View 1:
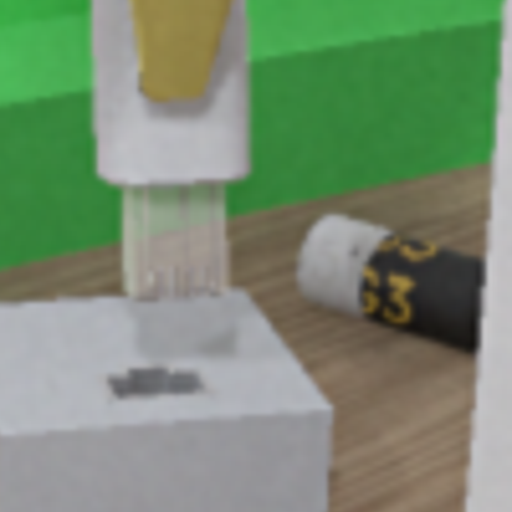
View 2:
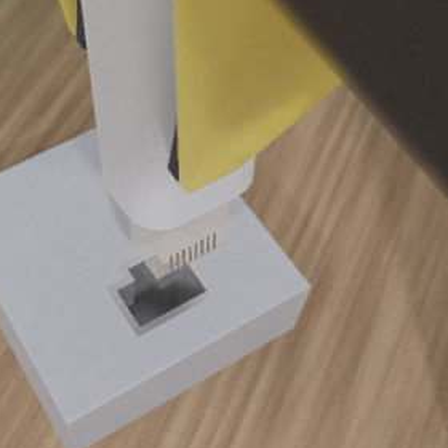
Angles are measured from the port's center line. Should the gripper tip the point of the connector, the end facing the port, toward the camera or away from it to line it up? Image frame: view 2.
Away from it

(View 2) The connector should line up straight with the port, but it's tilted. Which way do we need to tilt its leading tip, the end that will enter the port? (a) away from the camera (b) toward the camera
a

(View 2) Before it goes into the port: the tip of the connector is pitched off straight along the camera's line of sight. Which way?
Toward the lens

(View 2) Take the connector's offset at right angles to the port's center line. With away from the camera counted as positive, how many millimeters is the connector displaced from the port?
1 mm

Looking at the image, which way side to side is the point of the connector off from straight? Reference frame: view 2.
Right

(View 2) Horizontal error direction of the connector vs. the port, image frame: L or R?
R
